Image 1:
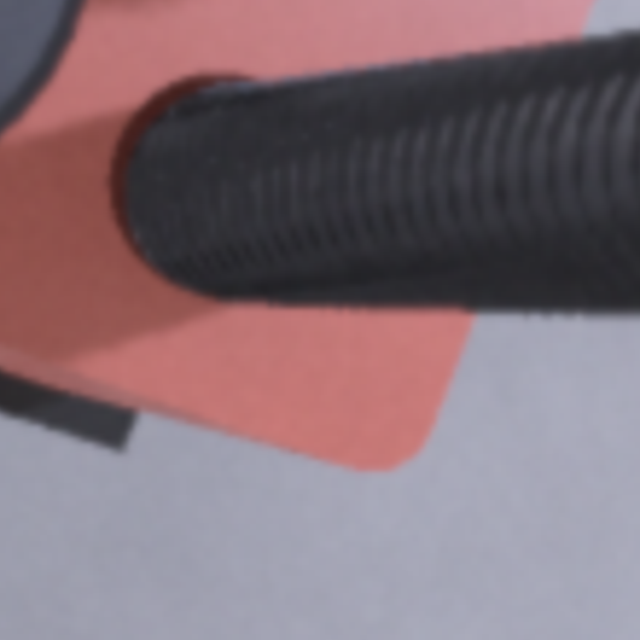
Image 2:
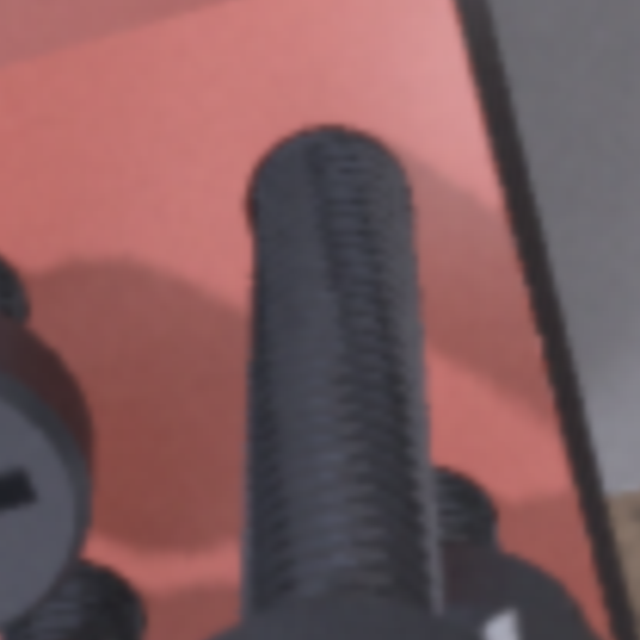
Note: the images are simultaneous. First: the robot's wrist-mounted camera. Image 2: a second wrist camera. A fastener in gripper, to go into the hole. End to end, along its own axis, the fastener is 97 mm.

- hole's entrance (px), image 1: [223, 184]
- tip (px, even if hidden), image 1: [229, 196]
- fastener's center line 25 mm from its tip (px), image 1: [378, 188]
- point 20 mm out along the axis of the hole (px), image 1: [339, 193]
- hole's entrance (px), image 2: [327, 203]
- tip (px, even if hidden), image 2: [333, 199]
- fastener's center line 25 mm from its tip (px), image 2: [335, 333]
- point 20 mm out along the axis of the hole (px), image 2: [338, 301]
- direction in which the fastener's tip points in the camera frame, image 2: [0.02, -0.63, 0.77]
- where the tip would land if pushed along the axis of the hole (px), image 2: [332, 197]
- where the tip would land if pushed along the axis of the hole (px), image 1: [226, 195]

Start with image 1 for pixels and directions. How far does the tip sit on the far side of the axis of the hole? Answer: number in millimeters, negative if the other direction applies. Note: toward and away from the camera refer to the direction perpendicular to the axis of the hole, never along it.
0.3

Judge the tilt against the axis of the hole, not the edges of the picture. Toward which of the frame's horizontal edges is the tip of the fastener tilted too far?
Toward the bottom edge

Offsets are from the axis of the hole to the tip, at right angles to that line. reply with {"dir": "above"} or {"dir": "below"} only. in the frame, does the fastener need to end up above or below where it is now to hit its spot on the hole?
{"dir": "above"}

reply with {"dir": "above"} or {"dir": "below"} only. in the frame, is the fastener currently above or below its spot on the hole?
{"dir": "below"}

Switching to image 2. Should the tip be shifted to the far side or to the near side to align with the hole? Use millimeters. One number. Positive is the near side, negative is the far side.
-0.6
